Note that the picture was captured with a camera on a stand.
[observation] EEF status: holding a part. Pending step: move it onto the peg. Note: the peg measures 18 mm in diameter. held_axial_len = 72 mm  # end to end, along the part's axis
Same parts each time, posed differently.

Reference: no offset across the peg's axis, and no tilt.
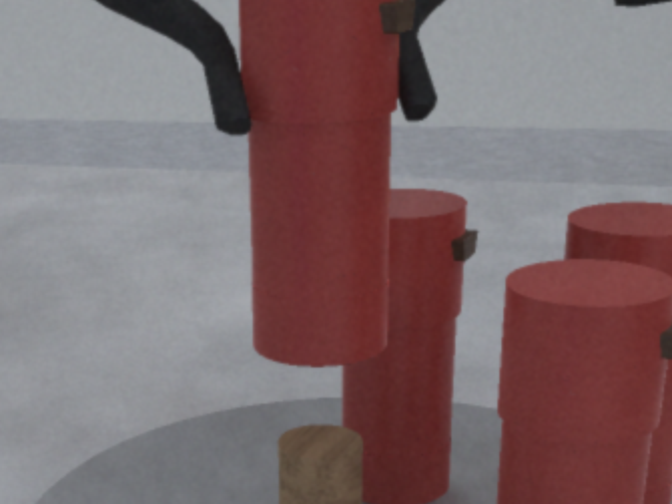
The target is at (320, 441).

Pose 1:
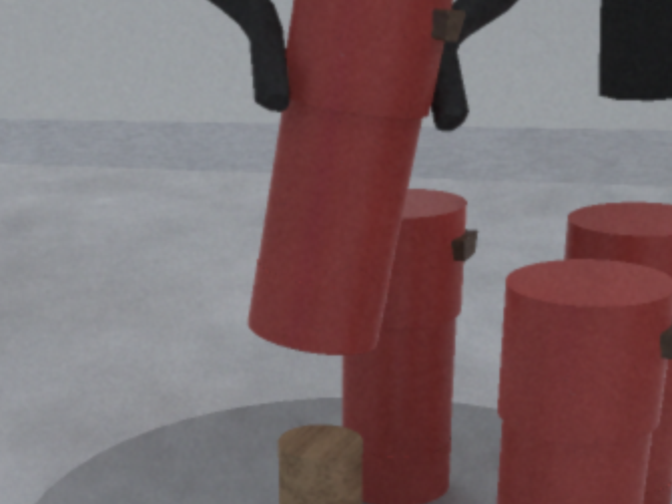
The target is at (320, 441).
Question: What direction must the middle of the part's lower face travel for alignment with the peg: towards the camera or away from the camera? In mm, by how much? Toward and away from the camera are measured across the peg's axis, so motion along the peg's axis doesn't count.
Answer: Towards, 4.5 mm
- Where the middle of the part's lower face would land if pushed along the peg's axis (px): (312, 432)
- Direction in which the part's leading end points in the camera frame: [-0.13, 0.90, 0.41]

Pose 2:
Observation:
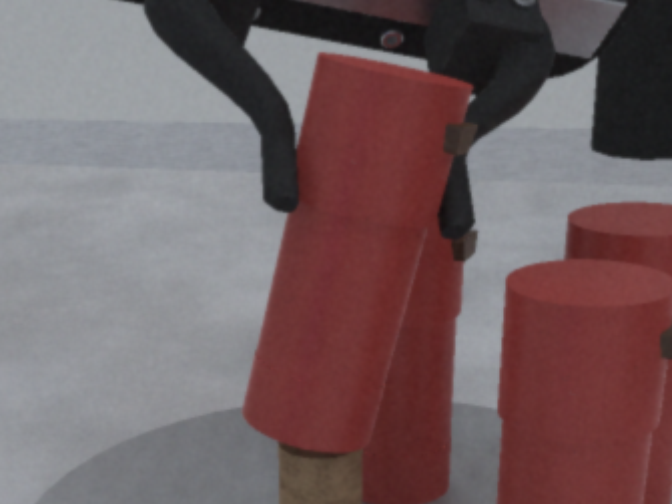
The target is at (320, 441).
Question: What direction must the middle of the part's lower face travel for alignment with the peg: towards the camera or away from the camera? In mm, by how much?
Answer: Away, 3.8 mm
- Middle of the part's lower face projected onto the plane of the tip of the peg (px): (305, 448)
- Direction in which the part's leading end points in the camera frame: [-0.19, 0.89, 0.41]

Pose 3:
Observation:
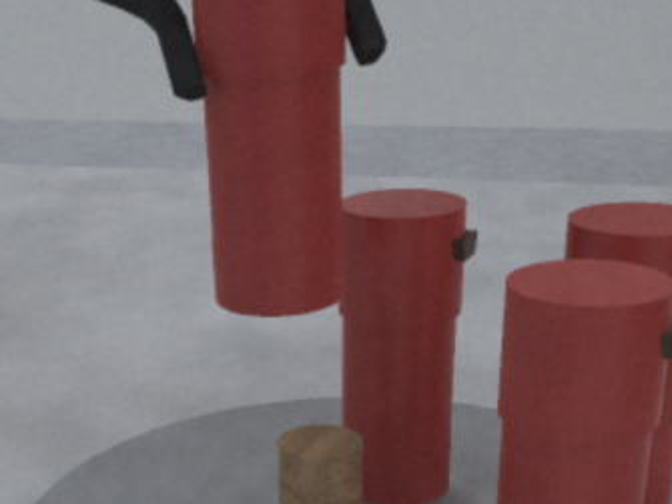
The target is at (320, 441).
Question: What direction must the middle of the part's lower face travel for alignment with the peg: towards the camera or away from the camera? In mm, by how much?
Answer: Towards, 11.3 mm
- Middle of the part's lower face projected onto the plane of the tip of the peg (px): (281, 420)
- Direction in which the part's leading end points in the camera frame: [0.07, 0.89, 0.44]

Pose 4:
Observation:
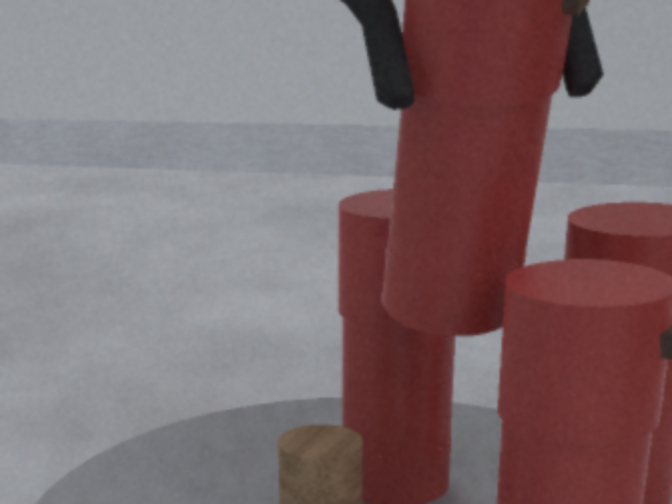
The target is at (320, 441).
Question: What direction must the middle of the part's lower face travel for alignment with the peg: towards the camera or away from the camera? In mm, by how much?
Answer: Towards, 9.2 mm
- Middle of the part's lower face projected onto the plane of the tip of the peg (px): (443, 425)
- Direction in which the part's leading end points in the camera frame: [0.02, 0.80, 0.60]

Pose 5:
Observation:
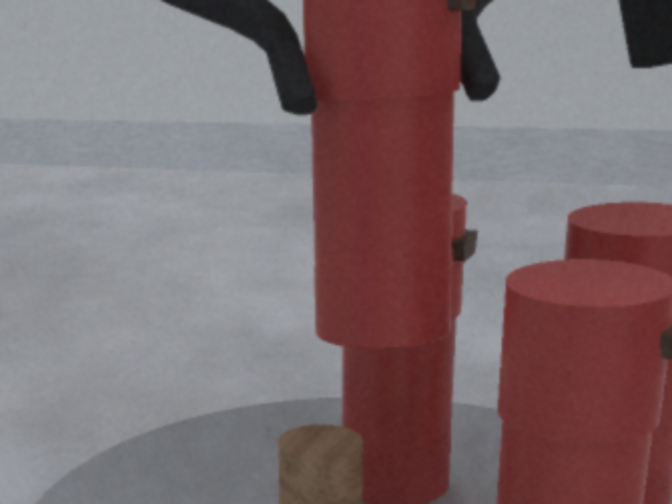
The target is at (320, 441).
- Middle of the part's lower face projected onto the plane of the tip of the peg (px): (380, 438)
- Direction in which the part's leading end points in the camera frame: [0.07, 0.93, 0.36]

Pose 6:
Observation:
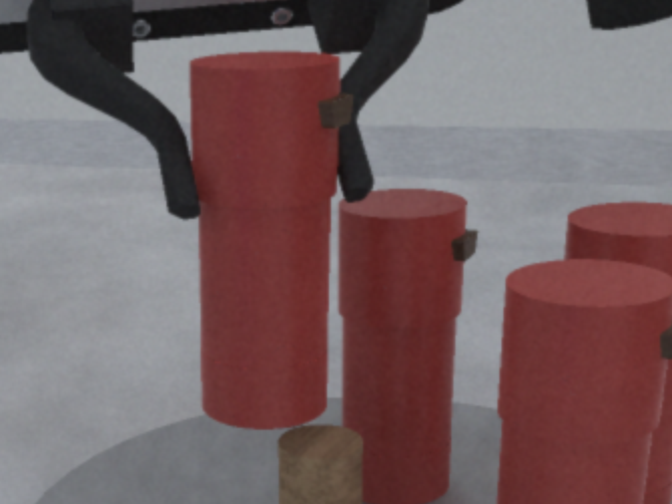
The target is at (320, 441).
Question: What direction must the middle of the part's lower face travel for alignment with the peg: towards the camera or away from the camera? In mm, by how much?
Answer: Towards, 8.8 mm
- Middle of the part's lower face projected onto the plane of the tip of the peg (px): (264, 425)
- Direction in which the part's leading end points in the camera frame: [0.03, 0.90, 0.43]
